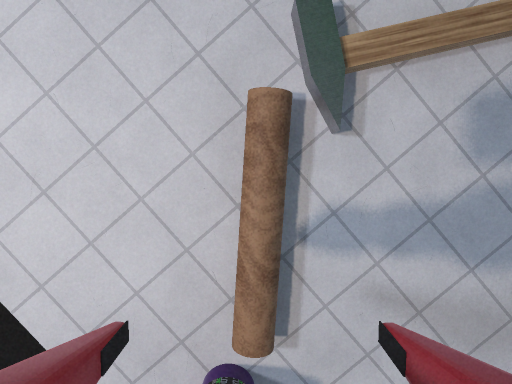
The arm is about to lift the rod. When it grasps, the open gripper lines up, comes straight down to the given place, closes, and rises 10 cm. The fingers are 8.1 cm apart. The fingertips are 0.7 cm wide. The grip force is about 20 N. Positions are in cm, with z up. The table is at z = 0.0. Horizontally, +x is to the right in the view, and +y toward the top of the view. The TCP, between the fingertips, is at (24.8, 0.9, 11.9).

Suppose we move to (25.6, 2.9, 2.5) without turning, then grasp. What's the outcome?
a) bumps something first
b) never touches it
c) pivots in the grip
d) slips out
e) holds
d

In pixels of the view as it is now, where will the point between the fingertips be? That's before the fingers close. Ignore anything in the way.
(268, 223)

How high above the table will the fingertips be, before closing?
2.5 cm

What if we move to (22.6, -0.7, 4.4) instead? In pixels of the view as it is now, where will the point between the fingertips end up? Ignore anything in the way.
(215, 291)

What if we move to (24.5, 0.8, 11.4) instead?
(247, 327)
